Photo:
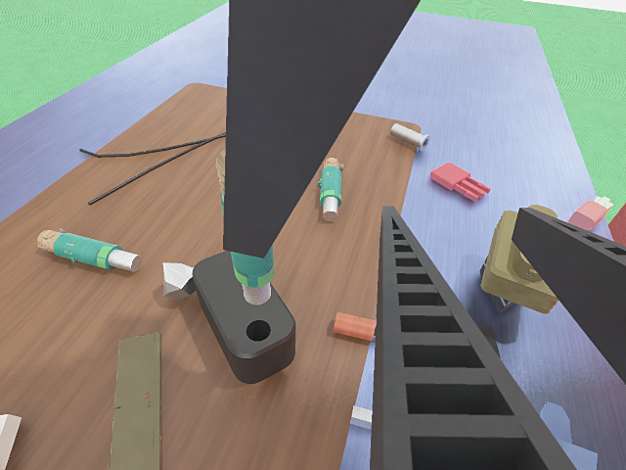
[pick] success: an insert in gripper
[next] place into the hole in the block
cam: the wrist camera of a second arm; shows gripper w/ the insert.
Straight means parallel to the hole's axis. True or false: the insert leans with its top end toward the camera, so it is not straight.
True

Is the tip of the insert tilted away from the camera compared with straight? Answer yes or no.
yes

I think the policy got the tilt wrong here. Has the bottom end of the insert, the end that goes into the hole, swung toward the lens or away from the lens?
away

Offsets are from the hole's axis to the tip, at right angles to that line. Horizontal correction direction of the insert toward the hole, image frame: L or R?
L

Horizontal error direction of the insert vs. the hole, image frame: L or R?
R

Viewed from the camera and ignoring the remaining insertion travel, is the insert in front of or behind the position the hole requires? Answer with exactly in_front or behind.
in_front

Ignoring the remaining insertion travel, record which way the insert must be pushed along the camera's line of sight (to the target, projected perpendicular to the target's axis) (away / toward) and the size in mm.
Away, 6.5 mm

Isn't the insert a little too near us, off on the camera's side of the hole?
Yes
